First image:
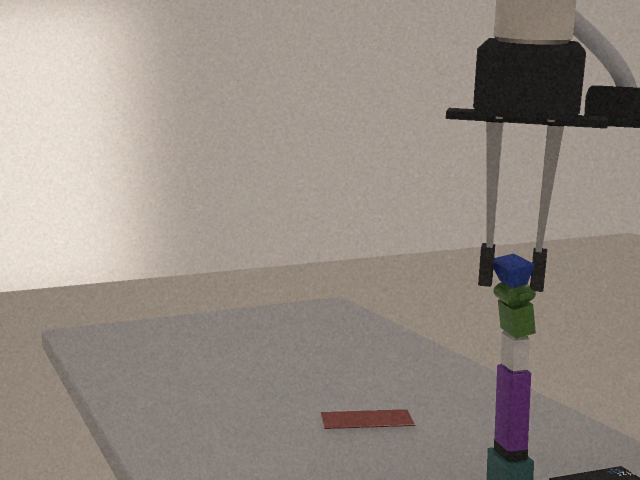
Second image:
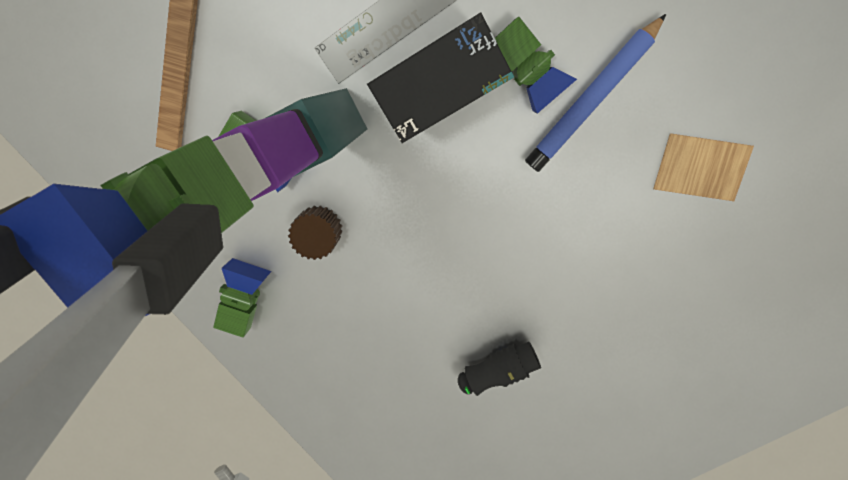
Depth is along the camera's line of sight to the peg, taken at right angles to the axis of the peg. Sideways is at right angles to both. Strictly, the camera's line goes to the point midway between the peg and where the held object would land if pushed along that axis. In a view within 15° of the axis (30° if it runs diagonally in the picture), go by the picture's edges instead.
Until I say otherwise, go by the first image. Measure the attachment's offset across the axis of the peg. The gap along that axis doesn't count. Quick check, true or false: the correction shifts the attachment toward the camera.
True
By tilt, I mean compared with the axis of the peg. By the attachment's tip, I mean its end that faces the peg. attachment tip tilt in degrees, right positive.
7
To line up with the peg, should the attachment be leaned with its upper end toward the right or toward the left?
Its upper end should be leaned toward the right.
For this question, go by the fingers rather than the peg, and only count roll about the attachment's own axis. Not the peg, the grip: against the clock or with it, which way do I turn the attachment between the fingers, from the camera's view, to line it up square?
with
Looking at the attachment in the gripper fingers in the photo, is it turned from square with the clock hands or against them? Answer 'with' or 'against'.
against
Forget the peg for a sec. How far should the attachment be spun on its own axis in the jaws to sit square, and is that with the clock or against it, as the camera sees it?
30 degrees with the clock
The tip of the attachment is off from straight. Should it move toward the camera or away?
toward
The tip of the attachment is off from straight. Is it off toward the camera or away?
away
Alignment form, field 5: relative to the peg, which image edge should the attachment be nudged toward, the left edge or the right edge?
Left edge
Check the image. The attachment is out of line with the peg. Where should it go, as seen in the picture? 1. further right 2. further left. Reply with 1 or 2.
2
